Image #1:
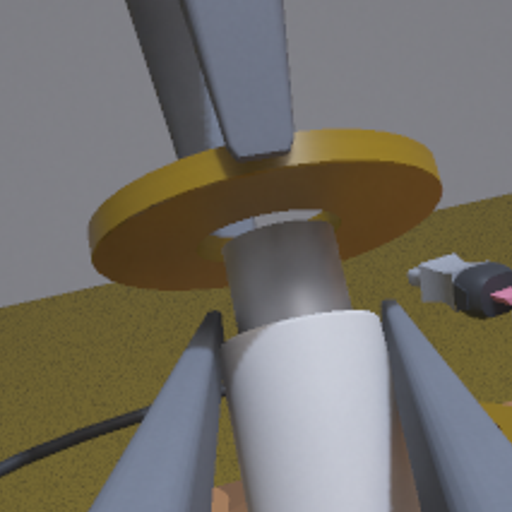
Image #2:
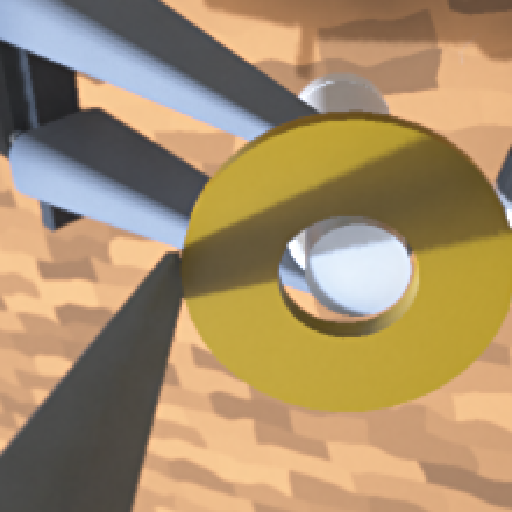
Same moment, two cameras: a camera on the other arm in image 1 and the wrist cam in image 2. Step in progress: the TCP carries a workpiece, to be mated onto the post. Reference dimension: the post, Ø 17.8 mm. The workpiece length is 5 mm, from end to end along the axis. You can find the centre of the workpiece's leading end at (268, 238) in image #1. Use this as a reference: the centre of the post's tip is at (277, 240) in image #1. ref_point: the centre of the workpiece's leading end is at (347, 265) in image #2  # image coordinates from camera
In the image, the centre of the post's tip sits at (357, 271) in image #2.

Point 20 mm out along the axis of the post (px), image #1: (253, 126)
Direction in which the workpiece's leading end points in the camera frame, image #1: [0.19, 0.95, -0.25]
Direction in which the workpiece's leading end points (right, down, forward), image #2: [0.01, -0.41, 0.91]
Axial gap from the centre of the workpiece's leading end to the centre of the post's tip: 0.2 mm
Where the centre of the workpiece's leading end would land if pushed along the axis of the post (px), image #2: (347, 264)
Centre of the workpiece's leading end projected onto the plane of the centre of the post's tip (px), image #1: (269, 238)
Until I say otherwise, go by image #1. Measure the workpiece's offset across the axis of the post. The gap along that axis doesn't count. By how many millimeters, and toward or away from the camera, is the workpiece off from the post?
1.9 mm toward the camera.
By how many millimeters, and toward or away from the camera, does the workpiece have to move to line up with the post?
1.9 mm away from the camera.
